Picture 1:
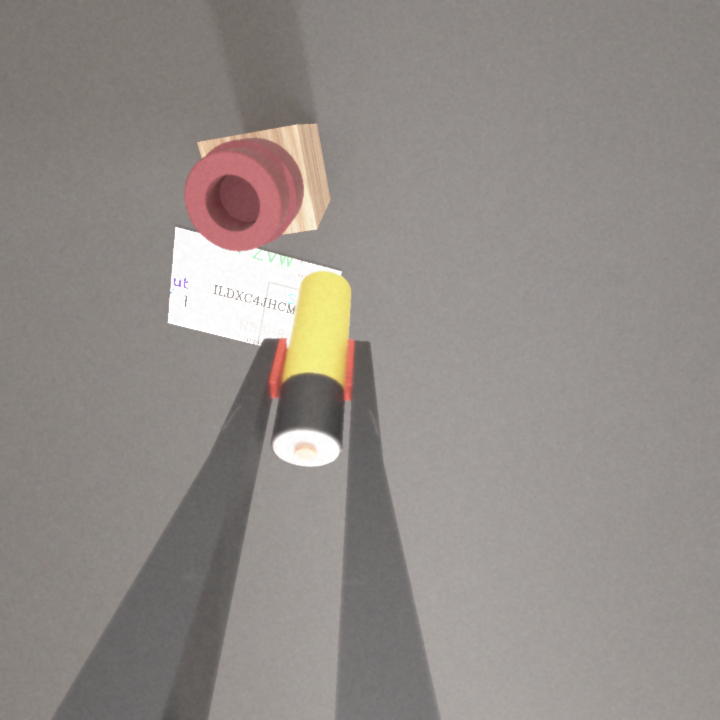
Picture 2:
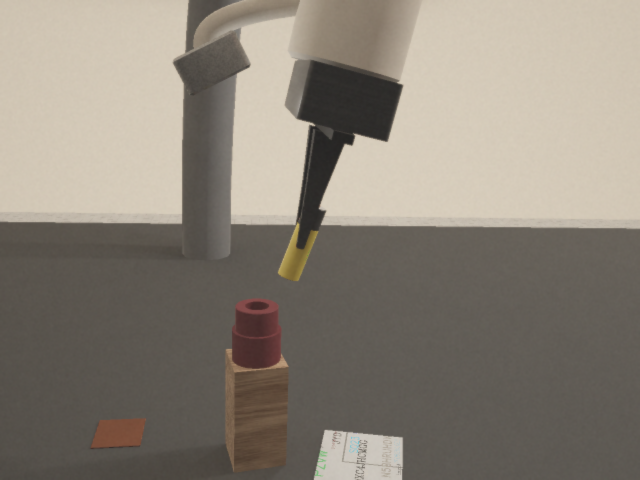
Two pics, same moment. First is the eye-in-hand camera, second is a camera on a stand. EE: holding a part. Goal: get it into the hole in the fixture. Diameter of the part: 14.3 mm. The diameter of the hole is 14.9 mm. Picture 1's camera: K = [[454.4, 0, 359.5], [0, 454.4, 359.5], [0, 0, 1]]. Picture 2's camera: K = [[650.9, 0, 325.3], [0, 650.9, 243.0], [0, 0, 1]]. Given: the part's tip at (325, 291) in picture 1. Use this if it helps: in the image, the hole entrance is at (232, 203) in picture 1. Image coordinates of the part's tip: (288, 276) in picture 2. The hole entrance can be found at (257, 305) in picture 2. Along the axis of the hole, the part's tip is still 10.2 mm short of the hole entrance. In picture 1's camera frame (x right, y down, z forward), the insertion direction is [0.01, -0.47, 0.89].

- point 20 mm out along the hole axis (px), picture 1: (210, 217)
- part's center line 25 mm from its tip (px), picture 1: (317, 357)
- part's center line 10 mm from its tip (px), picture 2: (293, 262)
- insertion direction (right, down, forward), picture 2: [-0.04, 0.96, 0.26]
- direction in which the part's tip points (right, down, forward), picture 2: [-0.37, 0.91, 0.21]
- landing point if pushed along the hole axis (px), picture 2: (287, 291)
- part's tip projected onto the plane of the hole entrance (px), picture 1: (327, 279)
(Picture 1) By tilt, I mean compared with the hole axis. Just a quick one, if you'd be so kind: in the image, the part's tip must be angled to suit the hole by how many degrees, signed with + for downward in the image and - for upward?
+19.5°
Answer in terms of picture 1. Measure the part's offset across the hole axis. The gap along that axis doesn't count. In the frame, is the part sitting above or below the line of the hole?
Below
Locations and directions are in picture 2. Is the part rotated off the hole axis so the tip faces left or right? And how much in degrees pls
19.5° left
